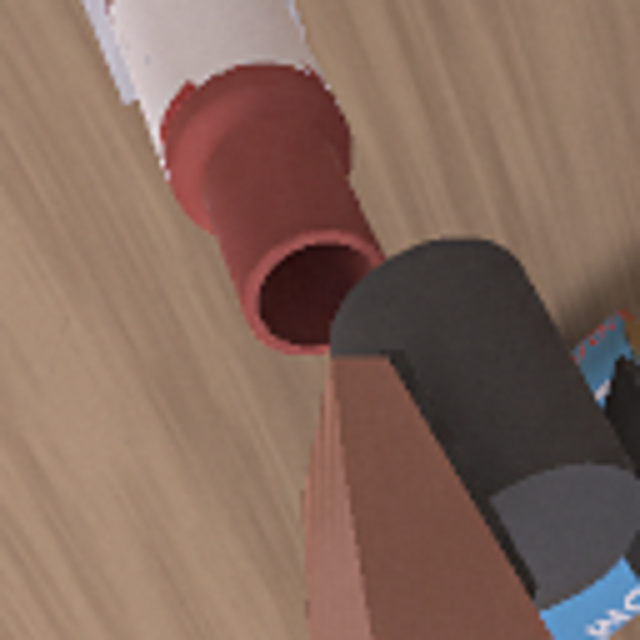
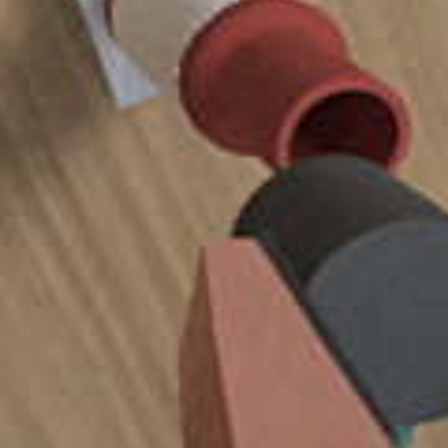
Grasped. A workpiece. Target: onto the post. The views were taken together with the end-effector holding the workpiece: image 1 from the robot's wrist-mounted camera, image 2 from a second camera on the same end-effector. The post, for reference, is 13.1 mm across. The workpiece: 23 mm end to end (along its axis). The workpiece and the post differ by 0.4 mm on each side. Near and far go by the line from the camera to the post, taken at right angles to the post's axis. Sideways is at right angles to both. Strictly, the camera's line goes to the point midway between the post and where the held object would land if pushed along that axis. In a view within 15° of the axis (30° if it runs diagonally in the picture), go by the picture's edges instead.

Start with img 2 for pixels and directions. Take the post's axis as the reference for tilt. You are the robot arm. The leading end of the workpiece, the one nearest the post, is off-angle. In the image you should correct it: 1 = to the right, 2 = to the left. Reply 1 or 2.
2

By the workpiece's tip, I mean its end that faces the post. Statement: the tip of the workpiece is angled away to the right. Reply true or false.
true

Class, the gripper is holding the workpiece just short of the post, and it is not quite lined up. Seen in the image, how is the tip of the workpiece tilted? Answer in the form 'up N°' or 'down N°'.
down 7°

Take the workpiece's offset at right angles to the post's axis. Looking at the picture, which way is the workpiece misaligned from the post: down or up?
Down

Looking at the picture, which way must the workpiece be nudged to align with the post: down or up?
Up

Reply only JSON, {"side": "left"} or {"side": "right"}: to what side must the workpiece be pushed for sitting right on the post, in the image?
{"side": "right"}

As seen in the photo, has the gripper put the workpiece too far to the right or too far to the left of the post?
It has put it too far to the left.

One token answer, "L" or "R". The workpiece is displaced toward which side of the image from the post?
L
